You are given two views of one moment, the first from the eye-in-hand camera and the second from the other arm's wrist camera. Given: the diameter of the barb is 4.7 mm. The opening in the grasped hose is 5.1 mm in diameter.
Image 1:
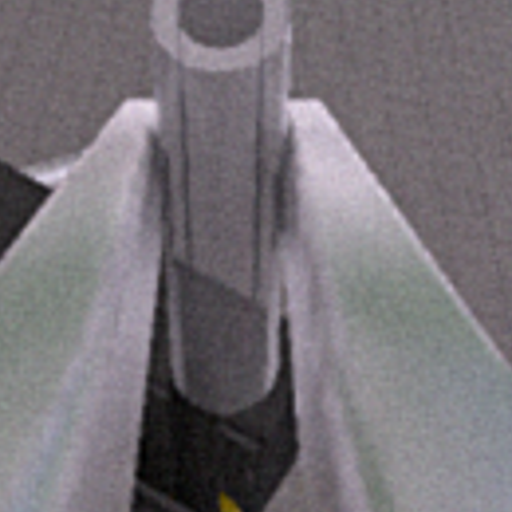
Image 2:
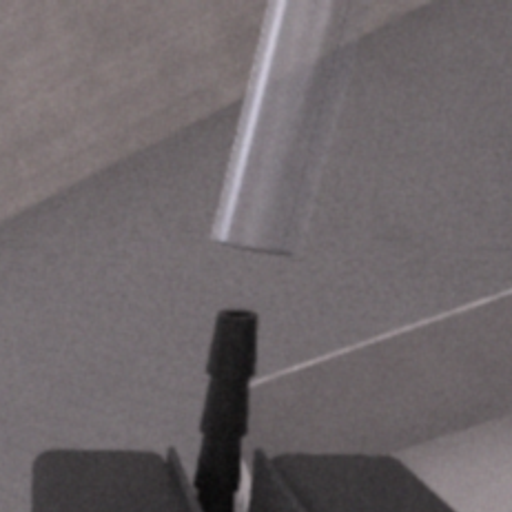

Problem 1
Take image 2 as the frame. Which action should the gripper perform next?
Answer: Tilt the grasped hose's tail end 8 degrees to the left and 7 degrees nearer to the camera, pivoting on its leading end. Shift the grasped hose 0.8 mm to the left and 4.1 mm nearer to the camera. Then slide it straight on.
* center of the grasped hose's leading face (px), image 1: (224, 365)
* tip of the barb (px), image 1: (192, 369)
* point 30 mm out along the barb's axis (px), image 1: (185, 114)
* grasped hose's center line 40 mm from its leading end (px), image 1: (221, 72)
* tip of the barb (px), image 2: (237, 313)
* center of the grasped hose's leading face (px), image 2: (254, 247)
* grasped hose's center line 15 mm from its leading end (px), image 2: (300, 71)
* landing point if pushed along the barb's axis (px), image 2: (247, 303)
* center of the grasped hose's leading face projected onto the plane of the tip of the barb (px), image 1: (224, 403)
